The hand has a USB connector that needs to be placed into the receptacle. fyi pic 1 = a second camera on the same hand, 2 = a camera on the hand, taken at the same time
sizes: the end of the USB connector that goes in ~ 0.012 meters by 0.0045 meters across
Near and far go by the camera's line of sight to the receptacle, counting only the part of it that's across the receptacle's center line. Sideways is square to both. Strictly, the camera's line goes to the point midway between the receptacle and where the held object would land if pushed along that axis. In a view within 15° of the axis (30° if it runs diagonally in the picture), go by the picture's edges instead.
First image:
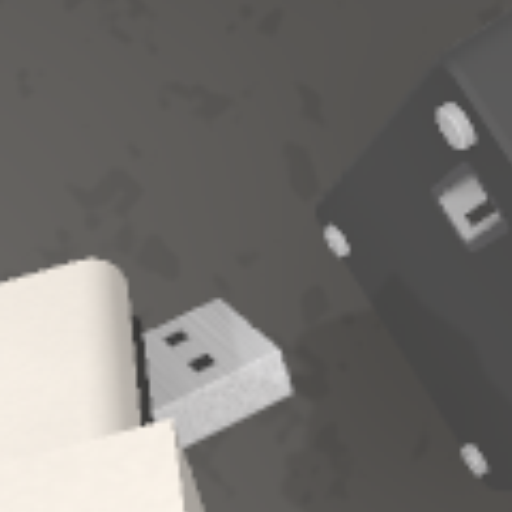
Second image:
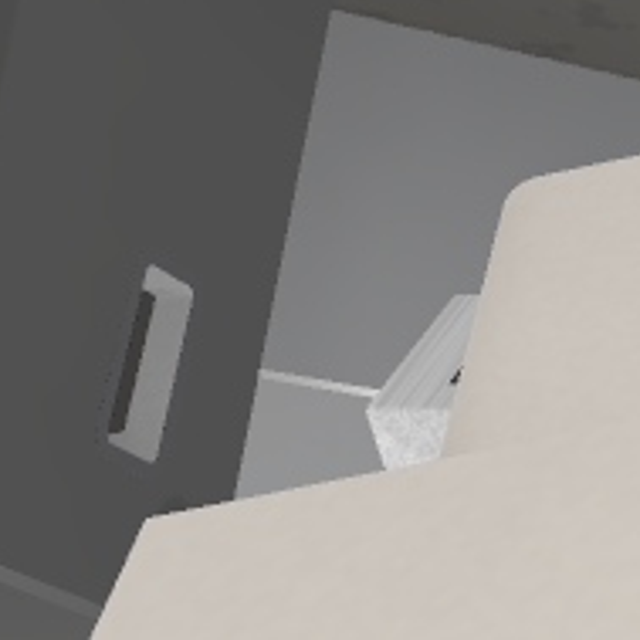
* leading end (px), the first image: (256, 343)
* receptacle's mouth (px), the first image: (468, 208)
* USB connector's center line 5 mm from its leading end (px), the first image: (203, 369)
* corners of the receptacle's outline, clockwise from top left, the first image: (437, 198), (470, 171), (502, 219), (466, 243)
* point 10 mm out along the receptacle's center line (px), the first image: (377, 268)
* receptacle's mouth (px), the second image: (151, 362)
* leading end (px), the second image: (419, 378)
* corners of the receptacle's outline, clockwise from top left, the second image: (148, 262), (194, 289), (154, 465), (104, 440)
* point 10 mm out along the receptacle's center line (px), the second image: (266, 340)
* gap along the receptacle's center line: 23.2 mm
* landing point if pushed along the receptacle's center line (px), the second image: (136, 427)
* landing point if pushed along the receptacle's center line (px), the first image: (481, 198)
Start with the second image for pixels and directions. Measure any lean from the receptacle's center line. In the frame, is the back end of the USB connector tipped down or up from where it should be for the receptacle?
down
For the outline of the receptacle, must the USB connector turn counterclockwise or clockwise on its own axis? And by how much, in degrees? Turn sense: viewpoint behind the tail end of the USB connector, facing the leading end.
34° counterclockwise
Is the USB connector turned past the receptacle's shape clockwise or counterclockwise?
clockwise
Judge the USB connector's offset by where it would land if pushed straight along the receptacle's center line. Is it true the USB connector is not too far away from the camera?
Yes
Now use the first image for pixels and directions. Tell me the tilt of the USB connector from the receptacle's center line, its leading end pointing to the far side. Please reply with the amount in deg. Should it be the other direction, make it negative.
7
